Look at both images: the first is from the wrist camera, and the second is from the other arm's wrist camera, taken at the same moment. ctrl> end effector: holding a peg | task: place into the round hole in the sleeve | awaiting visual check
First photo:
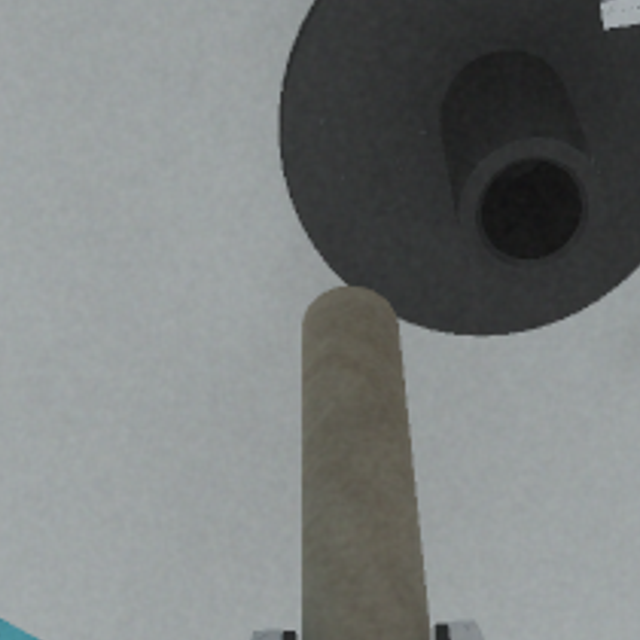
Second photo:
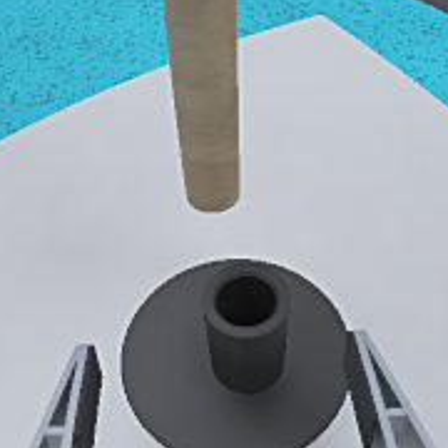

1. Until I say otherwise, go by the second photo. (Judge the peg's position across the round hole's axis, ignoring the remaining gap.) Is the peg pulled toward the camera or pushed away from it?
pushed
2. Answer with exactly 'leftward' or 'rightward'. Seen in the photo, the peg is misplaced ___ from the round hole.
leftward
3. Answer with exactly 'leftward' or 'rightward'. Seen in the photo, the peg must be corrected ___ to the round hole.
rightward
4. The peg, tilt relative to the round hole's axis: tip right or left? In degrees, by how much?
0°
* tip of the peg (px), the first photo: (350, 331)
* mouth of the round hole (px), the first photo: (532, 214)
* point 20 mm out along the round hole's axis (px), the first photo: (548, 269)
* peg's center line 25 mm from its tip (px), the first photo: (354, 409)
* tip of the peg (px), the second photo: (213, 193)
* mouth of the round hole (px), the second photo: (246, 298)
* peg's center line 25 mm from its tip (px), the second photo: (208, 134)
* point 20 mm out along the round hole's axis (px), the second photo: (245, 257)
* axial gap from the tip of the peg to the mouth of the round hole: 7.6 mm
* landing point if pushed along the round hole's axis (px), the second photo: (214, 208)
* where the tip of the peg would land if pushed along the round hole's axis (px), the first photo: (349, 309)
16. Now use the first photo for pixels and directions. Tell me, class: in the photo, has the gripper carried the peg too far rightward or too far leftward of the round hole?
It has carried it too far leftward.
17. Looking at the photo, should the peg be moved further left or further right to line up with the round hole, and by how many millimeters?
Further right, 34.6 mm
